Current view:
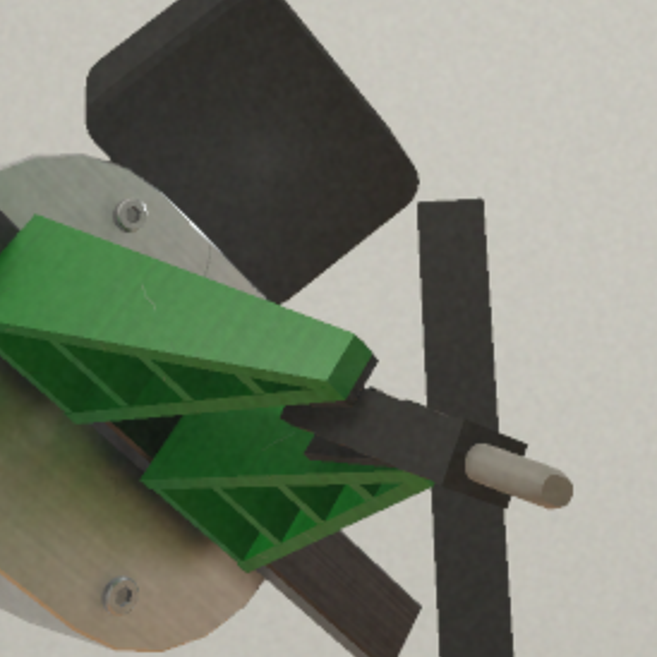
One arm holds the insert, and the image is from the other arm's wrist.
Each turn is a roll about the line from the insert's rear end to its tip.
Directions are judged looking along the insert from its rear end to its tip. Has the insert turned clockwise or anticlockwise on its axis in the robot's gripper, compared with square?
Clockwise
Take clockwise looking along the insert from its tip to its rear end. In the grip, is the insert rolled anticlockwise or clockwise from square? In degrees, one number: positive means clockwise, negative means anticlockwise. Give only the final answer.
-20
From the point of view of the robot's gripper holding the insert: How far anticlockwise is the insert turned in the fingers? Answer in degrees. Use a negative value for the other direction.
-20
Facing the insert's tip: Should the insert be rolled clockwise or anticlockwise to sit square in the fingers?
Clockwise
